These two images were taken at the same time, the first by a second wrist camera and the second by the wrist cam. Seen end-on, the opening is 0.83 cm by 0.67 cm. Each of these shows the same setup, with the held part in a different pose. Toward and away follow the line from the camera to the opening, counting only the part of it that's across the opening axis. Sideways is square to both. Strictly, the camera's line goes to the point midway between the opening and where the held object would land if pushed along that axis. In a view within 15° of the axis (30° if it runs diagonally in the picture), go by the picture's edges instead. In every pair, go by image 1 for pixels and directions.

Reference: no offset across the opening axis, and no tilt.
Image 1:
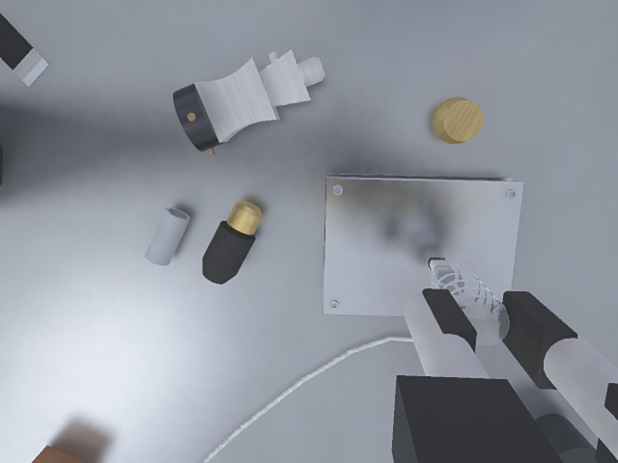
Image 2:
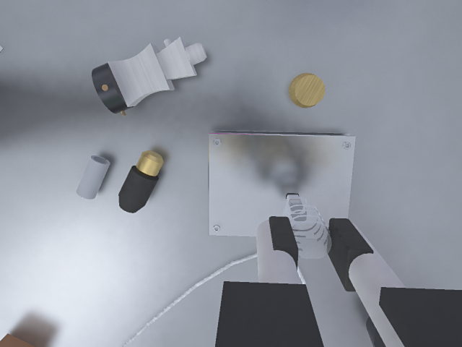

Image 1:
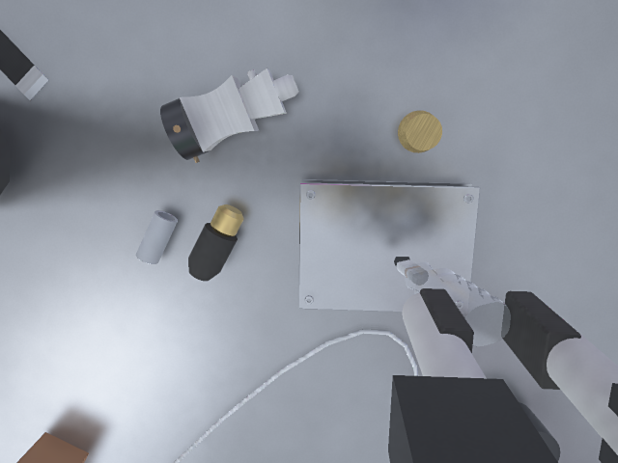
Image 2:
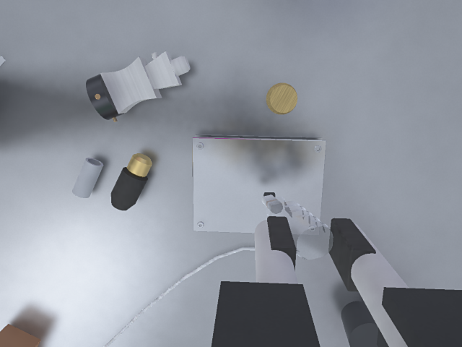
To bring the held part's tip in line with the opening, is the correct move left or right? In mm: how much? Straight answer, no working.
0.2 mm right

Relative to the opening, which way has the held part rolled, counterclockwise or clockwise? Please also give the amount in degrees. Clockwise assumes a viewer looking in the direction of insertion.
9 degrees counterclockwise
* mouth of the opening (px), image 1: (402, 261)

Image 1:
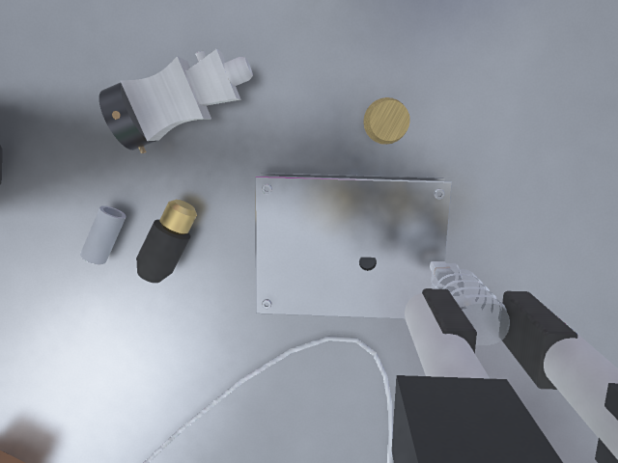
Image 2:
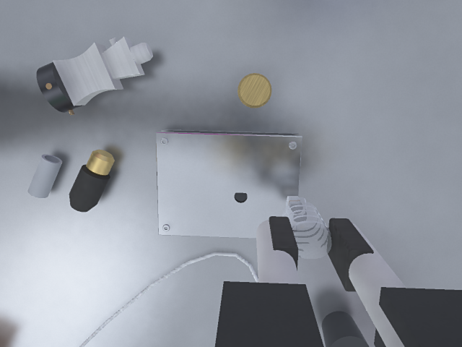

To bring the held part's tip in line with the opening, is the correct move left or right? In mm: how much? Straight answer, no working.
28.1 mm left

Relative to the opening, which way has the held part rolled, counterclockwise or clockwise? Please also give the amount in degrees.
3 degrees counterclockwise
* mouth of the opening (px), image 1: (367, 262)

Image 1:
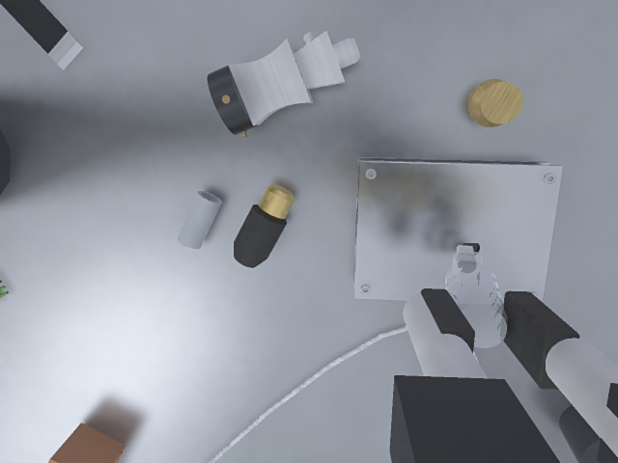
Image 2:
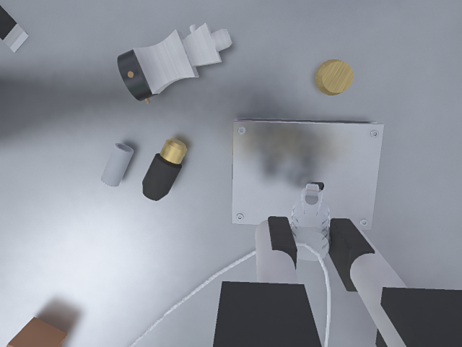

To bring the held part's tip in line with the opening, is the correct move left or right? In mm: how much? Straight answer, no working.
3.4 mm right

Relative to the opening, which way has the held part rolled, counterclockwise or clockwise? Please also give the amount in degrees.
0 degrees
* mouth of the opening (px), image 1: (470, 248)
